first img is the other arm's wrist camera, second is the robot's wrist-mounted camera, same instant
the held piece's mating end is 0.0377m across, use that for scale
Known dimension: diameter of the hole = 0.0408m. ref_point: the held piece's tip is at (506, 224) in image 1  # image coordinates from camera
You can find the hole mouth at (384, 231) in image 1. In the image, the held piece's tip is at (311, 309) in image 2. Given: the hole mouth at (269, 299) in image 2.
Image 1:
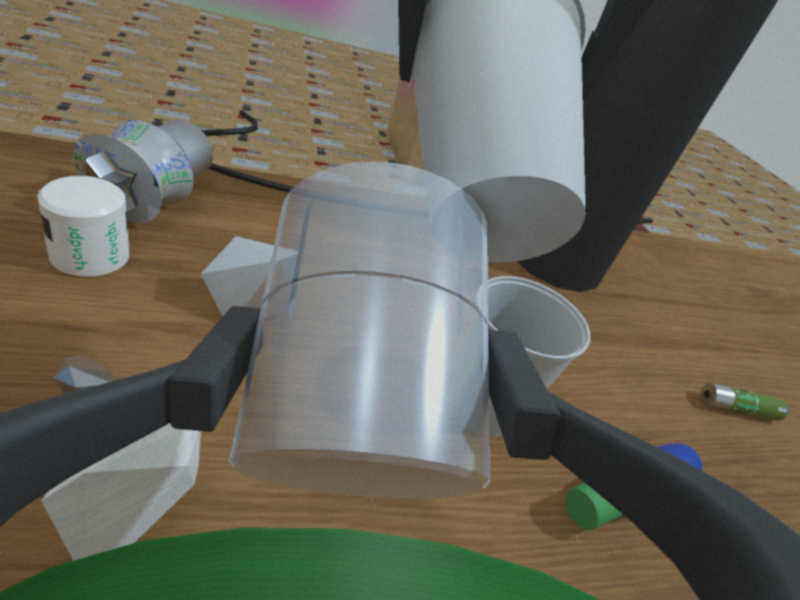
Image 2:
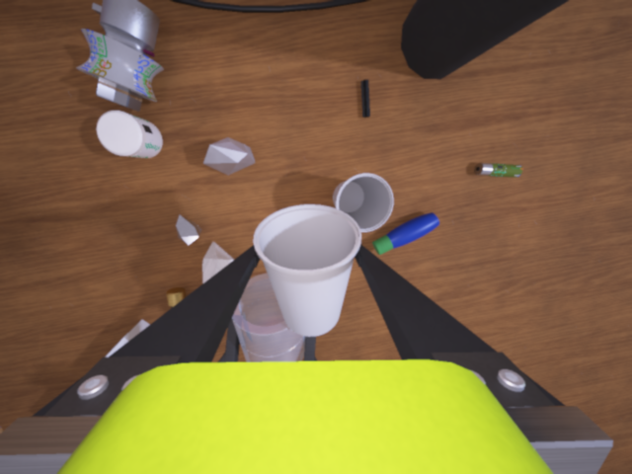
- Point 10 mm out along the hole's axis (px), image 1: (387, 200)
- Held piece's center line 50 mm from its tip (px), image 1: (495, 81)
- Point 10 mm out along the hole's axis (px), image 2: (267, 290)
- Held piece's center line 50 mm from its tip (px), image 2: (308, 255)
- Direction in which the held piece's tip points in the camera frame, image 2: [0.02, 0.78, 0.63]
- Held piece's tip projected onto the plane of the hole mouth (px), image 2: (311, 311)
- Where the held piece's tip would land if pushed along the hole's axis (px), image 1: (506, 229)
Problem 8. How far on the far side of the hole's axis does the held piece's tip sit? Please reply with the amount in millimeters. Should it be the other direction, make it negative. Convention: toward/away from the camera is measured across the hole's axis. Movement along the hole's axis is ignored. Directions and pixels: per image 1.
-2.2
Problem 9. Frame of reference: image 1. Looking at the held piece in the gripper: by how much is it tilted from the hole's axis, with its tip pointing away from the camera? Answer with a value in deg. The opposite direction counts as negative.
1
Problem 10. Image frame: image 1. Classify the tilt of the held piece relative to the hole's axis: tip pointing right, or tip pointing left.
Right
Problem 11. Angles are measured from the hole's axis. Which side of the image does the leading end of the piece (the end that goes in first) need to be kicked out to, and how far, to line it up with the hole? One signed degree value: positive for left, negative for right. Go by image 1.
2°
